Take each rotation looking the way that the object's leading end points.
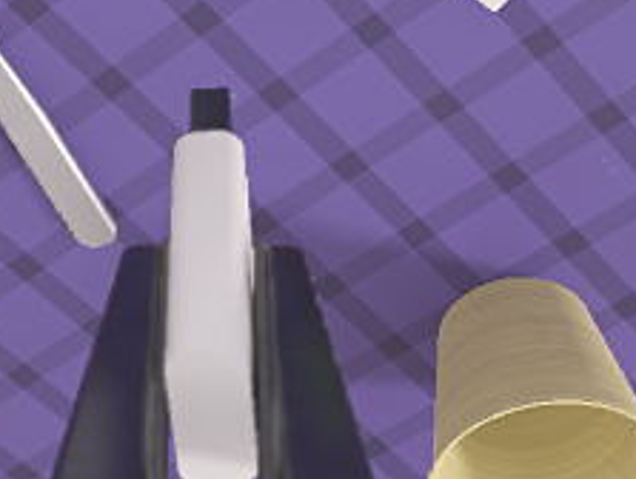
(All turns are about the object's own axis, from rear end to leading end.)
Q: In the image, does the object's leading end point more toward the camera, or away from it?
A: Away
